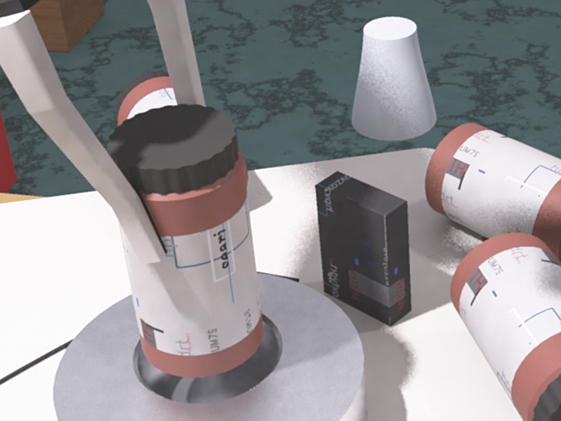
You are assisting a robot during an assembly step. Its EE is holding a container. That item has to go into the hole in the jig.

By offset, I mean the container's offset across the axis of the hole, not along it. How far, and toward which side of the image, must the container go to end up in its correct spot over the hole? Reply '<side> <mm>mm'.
right 1.2mm
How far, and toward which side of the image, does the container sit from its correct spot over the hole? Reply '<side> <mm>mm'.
left 1.2mm
